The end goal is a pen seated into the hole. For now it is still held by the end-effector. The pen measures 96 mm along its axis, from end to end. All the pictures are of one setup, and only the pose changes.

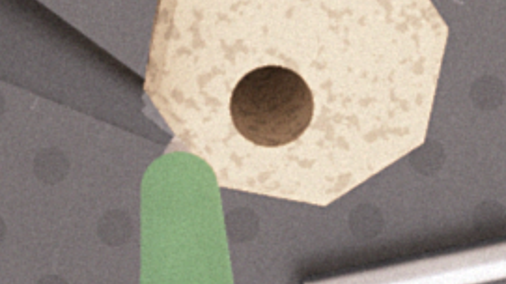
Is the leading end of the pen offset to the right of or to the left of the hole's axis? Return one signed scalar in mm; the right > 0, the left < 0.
-15
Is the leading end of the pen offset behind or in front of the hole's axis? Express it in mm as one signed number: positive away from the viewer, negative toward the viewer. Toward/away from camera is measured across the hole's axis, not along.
3

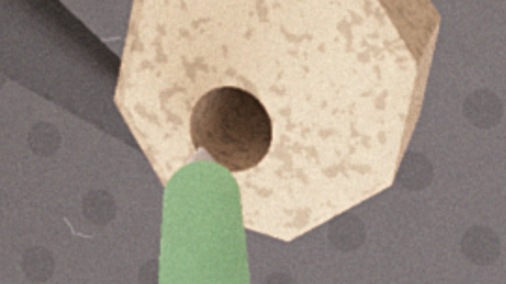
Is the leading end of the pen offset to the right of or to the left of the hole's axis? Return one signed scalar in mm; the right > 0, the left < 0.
-4
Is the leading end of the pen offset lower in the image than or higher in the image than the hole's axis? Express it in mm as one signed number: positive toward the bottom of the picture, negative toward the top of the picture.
3

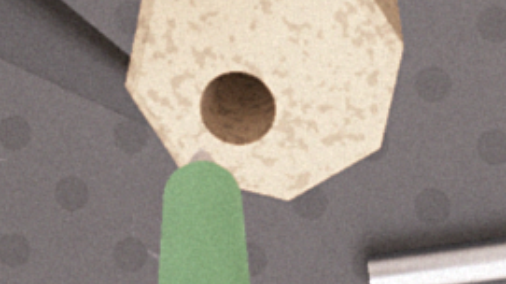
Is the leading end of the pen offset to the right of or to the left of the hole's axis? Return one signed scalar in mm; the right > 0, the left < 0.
-4
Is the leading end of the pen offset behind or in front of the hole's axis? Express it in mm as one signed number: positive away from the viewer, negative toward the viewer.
0

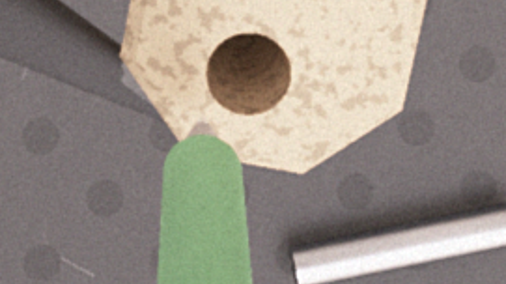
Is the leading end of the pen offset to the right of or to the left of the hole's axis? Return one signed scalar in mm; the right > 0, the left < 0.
-8
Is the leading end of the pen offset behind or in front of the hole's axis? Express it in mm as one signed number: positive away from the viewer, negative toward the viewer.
5

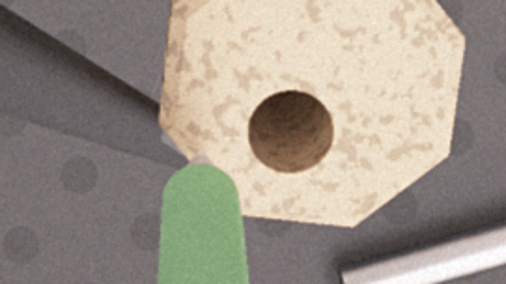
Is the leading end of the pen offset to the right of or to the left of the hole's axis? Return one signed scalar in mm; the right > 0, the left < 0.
-14
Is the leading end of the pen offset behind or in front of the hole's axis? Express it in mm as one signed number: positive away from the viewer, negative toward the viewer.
2

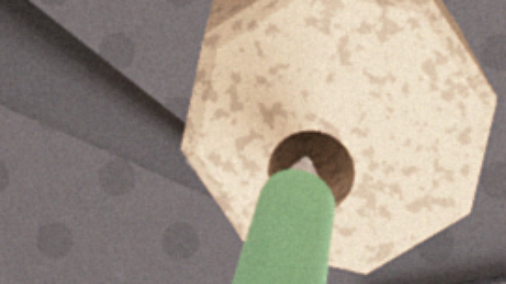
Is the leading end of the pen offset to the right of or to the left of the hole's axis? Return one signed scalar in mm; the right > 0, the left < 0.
-1
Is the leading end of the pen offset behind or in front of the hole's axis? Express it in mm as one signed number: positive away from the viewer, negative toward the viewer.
-2

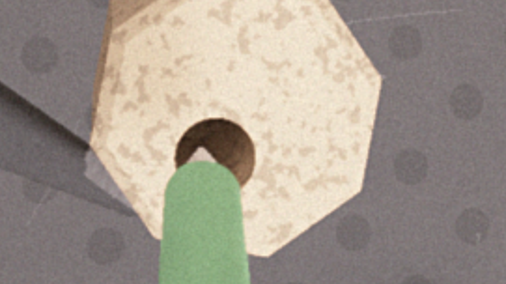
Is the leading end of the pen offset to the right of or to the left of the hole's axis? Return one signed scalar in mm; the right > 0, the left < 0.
-2
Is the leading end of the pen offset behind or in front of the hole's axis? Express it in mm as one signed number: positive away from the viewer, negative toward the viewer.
-5

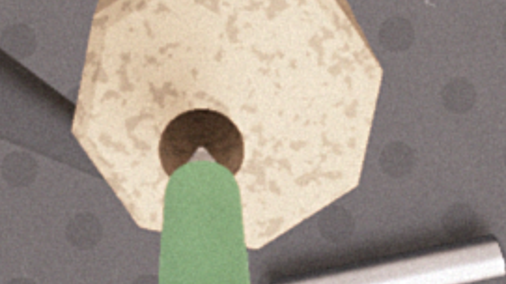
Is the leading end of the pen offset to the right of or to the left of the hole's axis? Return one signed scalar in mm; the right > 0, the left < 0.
0
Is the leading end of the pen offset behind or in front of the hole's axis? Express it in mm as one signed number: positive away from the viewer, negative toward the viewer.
0
